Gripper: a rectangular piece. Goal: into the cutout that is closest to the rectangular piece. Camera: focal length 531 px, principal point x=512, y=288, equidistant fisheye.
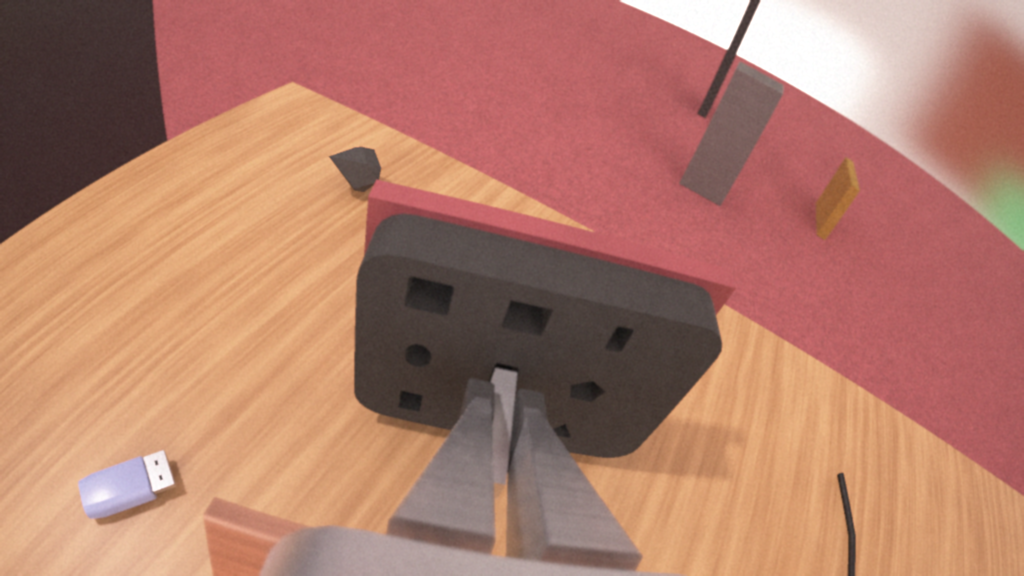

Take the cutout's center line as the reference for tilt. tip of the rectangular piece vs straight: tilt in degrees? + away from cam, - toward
+2°
